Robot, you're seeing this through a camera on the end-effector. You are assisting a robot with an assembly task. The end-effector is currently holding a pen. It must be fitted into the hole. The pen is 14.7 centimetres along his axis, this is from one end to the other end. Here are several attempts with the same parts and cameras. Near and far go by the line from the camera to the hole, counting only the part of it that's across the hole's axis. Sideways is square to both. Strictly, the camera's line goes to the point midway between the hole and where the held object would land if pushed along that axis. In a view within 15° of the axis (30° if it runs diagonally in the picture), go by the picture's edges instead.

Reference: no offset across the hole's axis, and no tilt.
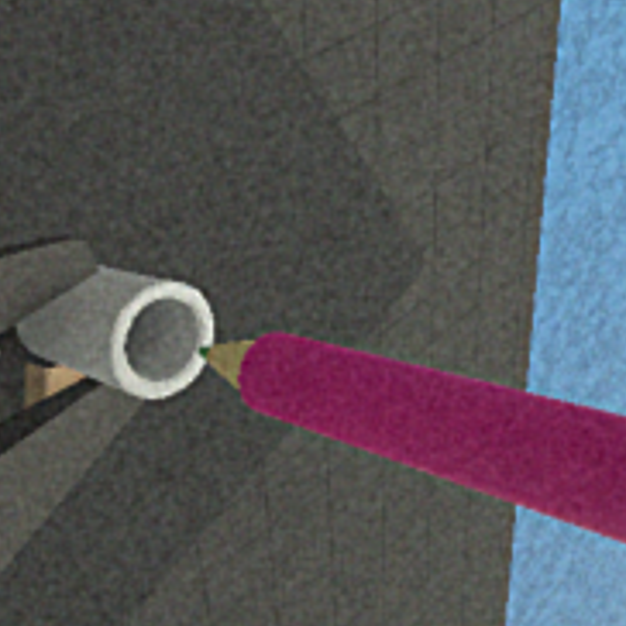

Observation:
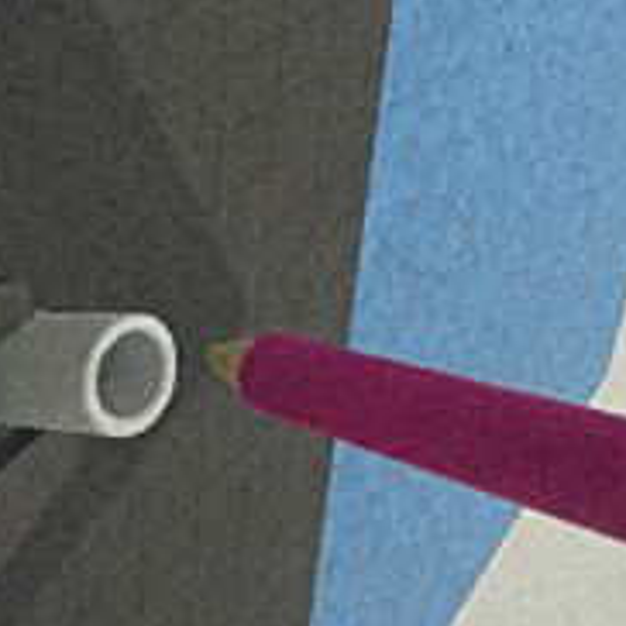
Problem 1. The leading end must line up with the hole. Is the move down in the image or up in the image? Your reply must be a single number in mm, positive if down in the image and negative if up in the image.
3
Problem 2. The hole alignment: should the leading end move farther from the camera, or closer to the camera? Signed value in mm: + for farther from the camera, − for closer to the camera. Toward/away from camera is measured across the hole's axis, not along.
-1
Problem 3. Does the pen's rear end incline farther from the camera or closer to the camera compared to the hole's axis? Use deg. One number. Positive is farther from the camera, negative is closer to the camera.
-13

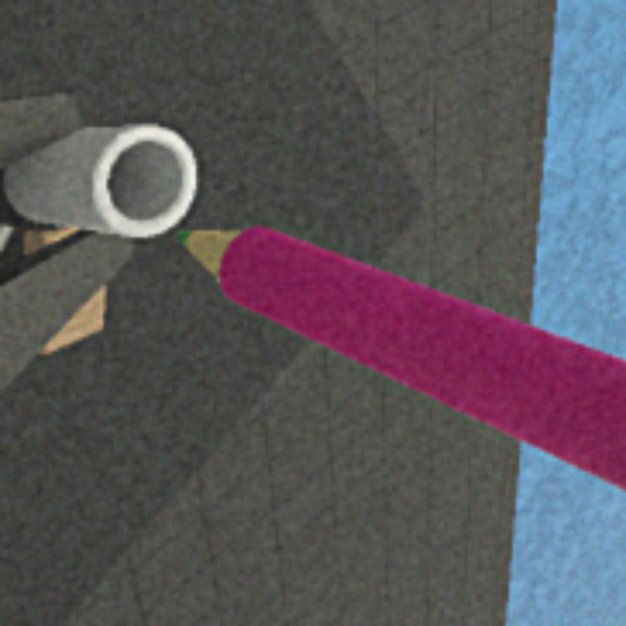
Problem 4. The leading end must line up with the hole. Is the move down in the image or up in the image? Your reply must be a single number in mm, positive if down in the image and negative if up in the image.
-6
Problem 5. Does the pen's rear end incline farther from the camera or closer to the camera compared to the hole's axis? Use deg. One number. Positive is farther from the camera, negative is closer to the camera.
4

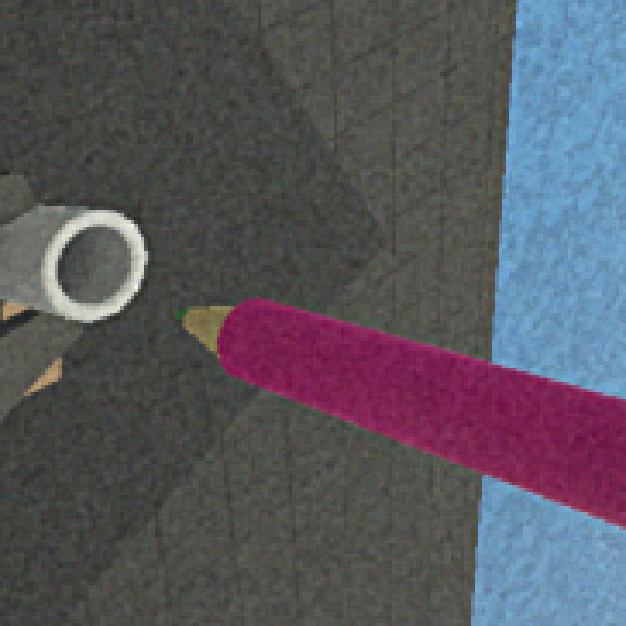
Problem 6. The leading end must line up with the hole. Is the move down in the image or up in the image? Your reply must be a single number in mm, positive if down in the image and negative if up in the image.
-4
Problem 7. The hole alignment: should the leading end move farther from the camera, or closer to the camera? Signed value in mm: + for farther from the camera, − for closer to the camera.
-3
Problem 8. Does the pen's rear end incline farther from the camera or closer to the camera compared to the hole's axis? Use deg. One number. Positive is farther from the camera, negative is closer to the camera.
2

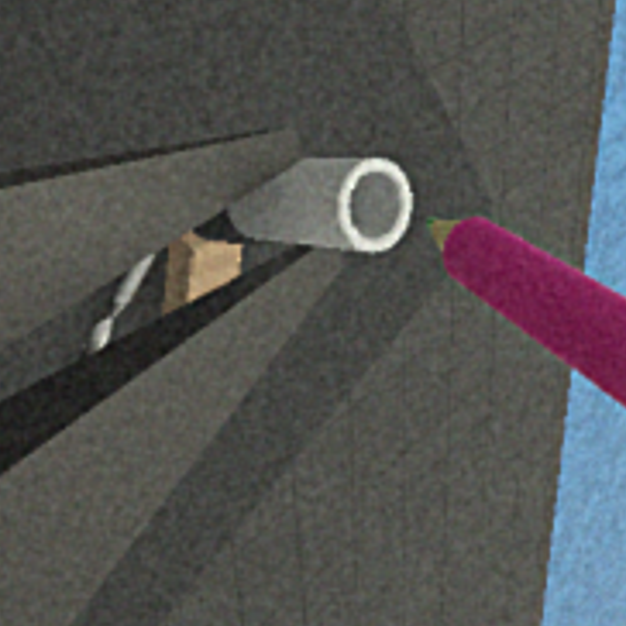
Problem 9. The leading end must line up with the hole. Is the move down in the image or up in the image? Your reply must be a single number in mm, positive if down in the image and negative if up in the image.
-2
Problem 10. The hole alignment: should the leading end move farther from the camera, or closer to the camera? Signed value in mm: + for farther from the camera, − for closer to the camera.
3
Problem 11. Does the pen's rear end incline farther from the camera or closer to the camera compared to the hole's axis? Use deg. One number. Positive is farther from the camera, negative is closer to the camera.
-19

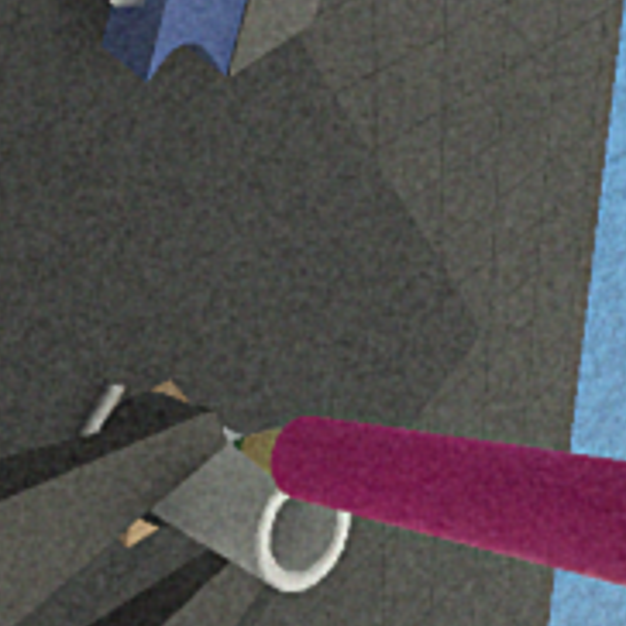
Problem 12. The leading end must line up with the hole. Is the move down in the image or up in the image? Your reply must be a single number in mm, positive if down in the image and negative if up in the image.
5
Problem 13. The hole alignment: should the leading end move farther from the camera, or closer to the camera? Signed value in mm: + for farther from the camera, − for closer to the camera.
17
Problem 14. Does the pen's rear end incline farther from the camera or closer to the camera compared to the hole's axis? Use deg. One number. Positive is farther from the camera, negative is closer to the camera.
-6

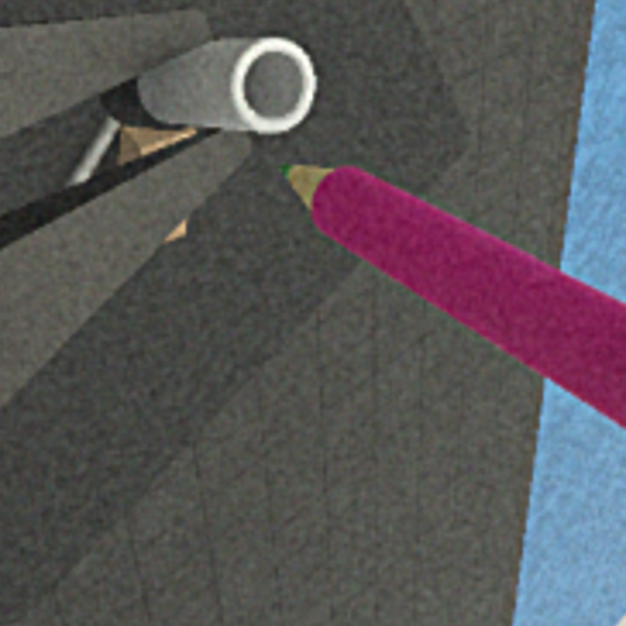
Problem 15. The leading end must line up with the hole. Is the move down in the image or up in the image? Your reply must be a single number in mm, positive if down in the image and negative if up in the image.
-11
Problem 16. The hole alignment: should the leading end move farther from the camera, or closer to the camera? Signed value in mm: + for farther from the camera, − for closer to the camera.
7
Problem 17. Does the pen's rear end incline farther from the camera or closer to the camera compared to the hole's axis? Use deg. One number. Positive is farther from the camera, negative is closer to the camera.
-4

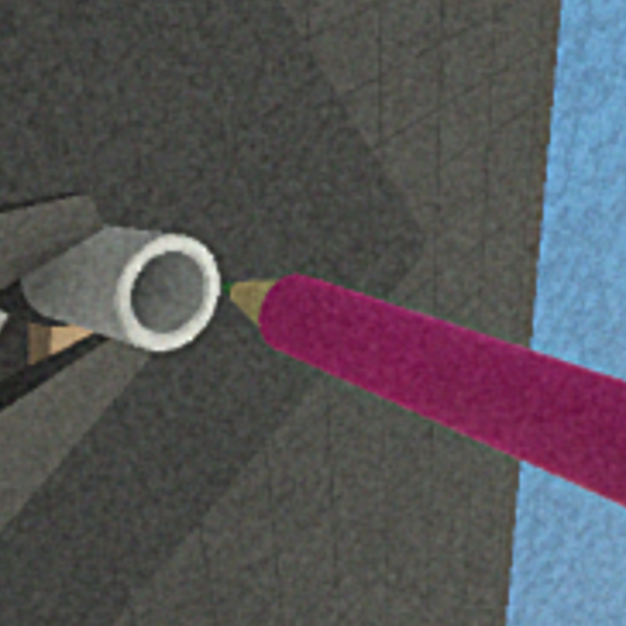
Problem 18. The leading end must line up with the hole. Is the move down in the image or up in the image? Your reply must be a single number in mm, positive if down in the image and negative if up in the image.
2
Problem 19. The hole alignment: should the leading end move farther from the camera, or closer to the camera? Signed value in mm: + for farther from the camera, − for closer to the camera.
-3
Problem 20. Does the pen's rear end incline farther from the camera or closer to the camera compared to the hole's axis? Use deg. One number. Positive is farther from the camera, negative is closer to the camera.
-1
